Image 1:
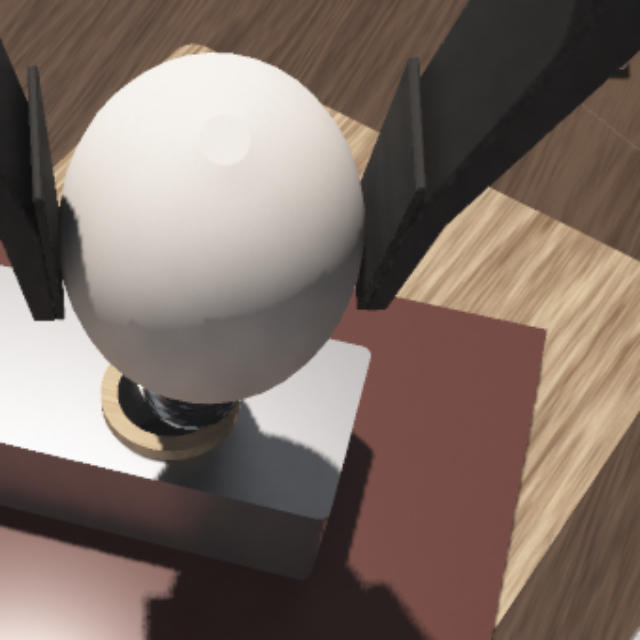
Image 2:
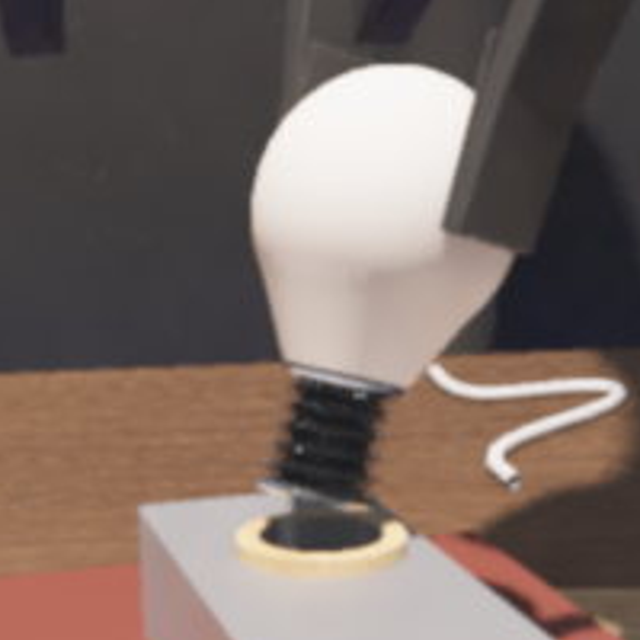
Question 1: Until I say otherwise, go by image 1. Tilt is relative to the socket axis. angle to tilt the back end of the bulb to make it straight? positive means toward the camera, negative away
-17°
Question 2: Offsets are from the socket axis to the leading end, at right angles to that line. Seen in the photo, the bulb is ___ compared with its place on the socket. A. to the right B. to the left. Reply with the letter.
A
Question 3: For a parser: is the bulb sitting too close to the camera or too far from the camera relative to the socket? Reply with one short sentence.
It is too close to the camera.
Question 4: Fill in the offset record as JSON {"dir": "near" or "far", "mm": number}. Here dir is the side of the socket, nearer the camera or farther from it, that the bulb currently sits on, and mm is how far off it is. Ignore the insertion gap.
{"dir": "near", "mm": 1.5}
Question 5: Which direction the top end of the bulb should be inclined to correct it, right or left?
It should be inclined to the left.
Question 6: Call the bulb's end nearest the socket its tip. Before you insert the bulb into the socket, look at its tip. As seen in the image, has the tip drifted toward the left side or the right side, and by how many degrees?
The left side, 2 degrees
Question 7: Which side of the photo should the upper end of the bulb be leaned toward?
The left.
